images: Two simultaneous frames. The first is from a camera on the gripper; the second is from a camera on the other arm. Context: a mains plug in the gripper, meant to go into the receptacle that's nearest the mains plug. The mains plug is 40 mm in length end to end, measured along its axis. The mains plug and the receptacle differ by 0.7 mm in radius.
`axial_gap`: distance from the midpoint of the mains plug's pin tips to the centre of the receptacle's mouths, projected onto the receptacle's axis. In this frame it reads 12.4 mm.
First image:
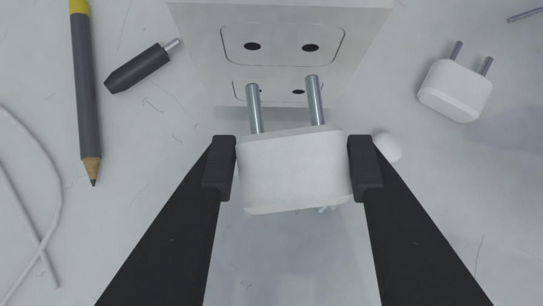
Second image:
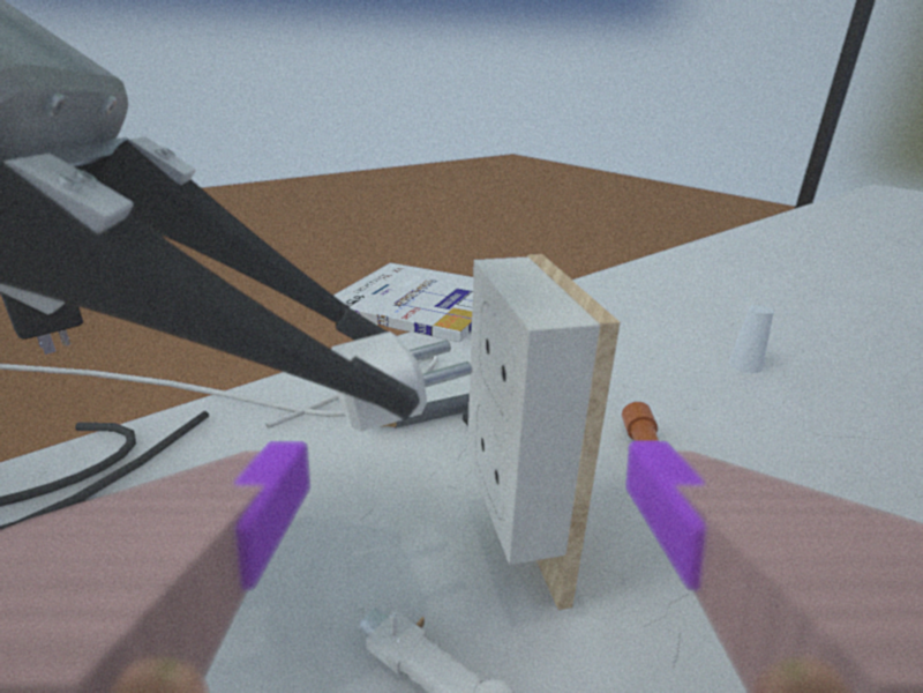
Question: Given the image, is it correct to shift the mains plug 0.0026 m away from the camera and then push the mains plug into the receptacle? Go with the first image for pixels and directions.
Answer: Not yet. Tilt the mains plug's tail end 8 degrees left and 7 degrees towards the camera, pivoting on its leading end. Twist it 4 degrees clockwise, as seen from its tail end. Then make that move, and guide it straight in.
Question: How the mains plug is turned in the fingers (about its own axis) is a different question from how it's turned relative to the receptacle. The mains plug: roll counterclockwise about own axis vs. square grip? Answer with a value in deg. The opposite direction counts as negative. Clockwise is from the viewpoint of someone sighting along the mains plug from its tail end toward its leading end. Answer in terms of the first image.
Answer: 0
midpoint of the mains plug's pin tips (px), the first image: (281, 80)
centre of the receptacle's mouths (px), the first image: (281, 47)
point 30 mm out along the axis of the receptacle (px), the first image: (280, 136)
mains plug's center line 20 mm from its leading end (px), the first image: (289, 143)
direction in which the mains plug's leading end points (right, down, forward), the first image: [-0.13, -0.99, 0.06]
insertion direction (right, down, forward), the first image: [0.02, -0.98, 0.18]
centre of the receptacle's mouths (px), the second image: (495, 359)
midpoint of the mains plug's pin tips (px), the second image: (459, 356)
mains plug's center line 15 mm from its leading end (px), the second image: (415, 368)
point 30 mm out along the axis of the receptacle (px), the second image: (405, 367)
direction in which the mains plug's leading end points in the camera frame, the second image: [0.92, -0.25, 0.29]
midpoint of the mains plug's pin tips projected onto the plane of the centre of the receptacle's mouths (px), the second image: (495, 352)
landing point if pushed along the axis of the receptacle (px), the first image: (281, 43)
